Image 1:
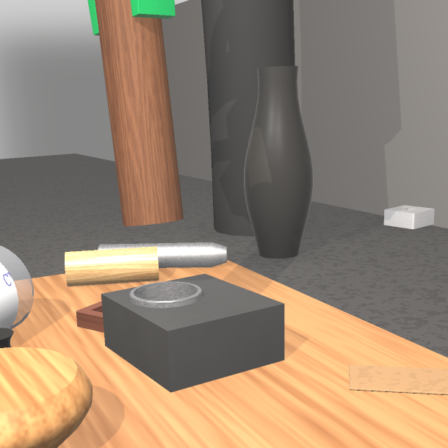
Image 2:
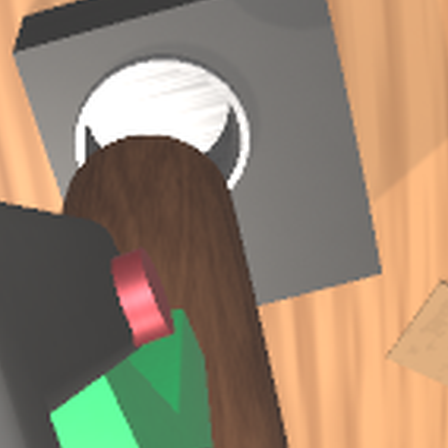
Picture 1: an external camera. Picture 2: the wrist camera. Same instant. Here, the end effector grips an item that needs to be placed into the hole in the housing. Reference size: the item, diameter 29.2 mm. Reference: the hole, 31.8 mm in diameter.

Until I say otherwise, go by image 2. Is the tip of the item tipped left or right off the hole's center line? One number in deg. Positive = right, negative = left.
1
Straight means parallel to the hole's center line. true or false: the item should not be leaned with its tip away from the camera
true
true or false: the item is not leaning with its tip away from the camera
false
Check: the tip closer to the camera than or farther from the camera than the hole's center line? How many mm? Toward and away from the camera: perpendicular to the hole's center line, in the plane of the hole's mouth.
1 mm closer
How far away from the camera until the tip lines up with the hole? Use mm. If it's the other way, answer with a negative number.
1
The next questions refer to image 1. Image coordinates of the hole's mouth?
x=165, y=291
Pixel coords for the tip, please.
x=153, y=222
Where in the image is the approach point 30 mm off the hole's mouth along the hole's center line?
x=162, y=231
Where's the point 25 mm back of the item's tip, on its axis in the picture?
x=147, y=169
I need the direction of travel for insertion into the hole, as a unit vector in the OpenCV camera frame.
[0.04, 0.96, 0.26]
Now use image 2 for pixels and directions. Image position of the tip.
x=148, y=216
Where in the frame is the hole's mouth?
x=162, y=143
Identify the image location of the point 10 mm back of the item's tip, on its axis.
x=148, y=236
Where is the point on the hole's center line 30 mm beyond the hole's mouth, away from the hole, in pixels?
x=171, y=208
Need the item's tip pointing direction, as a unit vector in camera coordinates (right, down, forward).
[0.07, -0.32, 0.95]
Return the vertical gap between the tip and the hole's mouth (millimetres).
35
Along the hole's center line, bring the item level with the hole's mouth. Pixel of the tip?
x=142, y=140
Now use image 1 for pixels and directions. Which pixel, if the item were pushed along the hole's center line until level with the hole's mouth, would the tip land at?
x=157, y=291
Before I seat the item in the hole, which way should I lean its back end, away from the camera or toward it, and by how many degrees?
Toward the camera, by 7 degrees.
